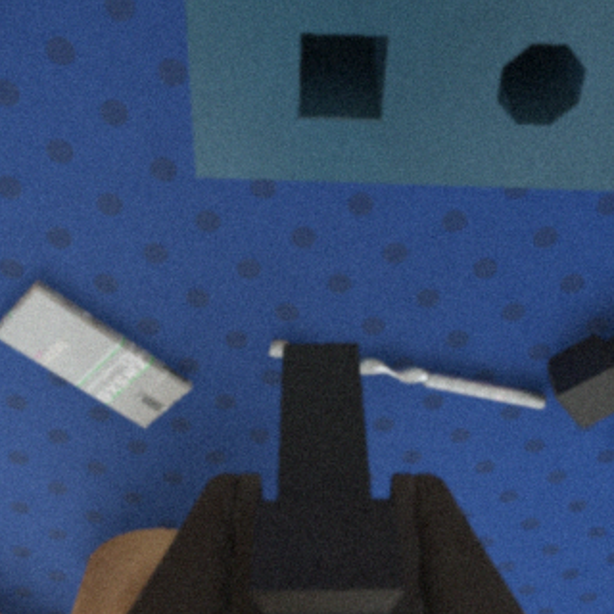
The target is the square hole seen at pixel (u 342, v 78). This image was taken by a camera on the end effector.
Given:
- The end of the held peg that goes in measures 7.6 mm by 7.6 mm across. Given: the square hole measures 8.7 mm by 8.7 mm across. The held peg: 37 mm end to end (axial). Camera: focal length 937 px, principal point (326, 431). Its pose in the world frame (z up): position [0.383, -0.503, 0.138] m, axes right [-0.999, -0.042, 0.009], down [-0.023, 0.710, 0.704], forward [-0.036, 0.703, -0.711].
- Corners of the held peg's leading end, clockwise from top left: (282, 343), (358, 342), (357, 405), (284, 405)
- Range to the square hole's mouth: 10.1 cm
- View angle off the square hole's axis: 24.1°
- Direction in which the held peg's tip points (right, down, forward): [-0.02, -0.59, 0.81]
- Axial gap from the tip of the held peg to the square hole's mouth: 19.6 mm
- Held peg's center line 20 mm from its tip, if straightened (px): (321, 525)
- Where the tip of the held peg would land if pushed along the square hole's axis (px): (319, 265)
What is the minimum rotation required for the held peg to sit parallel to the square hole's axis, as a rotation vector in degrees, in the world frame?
[-9, 0, 0]
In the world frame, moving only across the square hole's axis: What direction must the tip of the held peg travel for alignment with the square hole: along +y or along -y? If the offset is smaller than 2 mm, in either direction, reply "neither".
-y
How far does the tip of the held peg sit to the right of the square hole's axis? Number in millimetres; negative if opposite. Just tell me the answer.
-2.9
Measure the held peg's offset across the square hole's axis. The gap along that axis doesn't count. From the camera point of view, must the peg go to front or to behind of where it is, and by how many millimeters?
To front, 22.5 mm
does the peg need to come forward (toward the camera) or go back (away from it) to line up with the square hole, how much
forward, 22.5 mm
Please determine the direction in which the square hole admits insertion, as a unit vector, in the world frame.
[0.00, 0.00, -1.00]
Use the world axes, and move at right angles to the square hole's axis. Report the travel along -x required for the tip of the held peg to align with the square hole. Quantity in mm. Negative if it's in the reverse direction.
1.4
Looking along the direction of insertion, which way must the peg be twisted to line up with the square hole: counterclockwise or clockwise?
clockwise
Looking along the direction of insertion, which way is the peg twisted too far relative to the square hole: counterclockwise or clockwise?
counterclockwise
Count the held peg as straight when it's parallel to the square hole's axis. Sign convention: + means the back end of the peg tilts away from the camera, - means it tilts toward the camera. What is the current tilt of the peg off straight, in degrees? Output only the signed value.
-8.7
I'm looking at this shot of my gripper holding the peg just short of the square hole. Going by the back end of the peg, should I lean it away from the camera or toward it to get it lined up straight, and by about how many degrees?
Away from the camera, 8.7°
